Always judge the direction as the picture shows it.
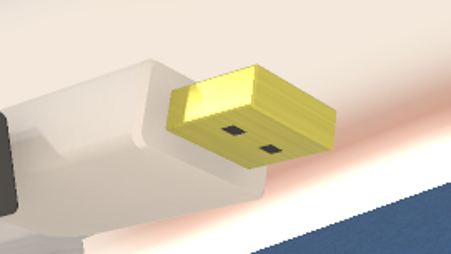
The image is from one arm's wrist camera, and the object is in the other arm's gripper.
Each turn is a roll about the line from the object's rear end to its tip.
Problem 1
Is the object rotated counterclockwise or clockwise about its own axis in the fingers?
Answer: Clockwise

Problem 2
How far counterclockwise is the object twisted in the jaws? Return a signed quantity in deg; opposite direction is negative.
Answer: -21
